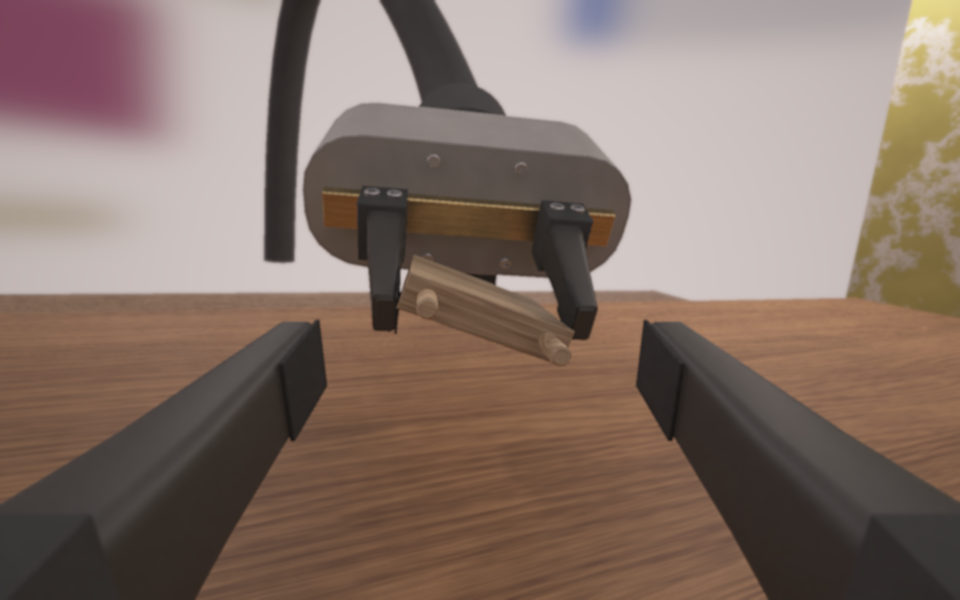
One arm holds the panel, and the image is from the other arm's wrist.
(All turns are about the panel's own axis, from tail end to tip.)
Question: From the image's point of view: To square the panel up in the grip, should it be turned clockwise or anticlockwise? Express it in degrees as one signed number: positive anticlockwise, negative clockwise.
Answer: 17

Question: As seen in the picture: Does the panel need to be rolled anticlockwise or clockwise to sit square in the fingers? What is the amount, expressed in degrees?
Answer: Anticlockwise, 17°

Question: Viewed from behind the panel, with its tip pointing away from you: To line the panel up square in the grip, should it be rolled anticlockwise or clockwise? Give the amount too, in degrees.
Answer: Clockwise, 17°
